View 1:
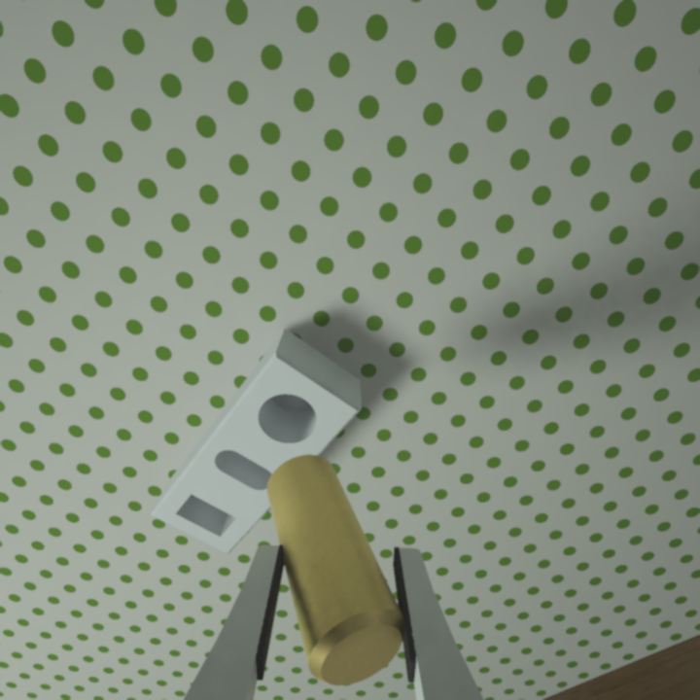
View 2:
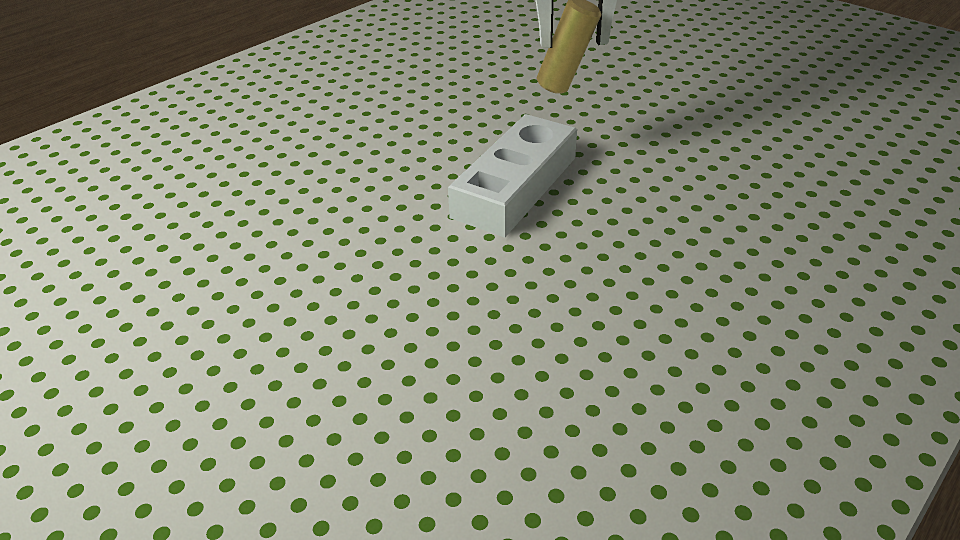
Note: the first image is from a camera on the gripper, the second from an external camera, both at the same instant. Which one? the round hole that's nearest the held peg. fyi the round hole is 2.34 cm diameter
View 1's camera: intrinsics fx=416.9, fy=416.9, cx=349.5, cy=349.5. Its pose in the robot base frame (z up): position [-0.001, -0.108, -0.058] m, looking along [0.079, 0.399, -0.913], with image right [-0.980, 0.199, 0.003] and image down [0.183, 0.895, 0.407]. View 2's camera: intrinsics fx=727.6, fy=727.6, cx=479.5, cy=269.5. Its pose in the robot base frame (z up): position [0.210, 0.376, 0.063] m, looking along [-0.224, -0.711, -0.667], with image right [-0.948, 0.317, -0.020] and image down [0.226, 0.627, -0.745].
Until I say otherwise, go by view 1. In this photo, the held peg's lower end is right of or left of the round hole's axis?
Right

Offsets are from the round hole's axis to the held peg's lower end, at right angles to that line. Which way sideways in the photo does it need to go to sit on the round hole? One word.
left

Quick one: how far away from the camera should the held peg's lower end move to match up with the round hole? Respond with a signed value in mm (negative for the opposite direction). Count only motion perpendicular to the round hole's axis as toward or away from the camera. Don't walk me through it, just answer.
2.0

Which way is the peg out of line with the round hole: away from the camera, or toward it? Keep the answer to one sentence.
It is out of line toward the camera.

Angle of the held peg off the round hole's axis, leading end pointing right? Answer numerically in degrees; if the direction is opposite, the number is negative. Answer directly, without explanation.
-19

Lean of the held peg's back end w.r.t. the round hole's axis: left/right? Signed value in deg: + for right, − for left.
19

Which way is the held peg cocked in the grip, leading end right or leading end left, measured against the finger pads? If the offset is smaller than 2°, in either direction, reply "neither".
Left

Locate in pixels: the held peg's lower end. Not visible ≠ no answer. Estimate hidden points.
[300, 479]

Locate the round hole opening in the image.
[287, 419]

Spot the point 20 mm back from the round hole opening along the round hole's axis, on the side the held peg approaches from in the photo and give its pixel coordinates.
[279, 450]

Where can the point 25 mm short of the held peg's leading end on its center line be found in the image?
[321, 540]

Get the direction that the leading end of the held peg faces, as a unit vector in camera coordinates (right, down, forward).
[-0.33, -0.40, 0.85]

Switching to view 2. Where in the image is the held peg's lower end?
[551, 86]

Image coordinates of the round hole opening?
[536, 133]

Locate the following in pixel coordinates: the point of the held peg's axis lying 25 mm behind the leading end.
[566, 51]

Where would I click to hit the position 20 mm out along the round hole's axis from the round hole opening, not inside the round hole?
[537, 107]

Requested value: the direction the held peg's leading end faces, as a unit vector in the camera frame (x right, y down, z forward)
[-0.31, 0.72, 0.61]

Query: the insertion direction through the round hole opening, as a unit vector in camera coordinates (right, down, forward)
[0.02, 0.75, 0.67]

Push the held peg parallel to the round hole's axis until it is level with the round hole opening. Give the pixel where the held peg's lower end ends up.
[549, 132]

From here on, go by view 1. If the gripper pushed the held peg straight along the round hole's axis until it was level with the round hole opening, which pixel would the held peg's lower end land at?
[309, 419]

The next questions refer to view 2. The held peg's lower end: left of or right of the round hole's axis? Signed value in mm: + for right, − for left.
8.6

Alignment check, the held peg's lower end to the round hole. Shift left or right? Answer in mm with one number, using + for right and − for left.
-8.6

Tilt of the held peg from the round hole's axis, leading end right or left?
Left

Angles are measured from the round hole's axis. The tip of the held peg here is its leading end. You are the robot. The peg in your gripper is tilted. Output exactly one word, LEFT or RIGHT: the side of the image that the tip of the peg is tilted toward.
LEFT
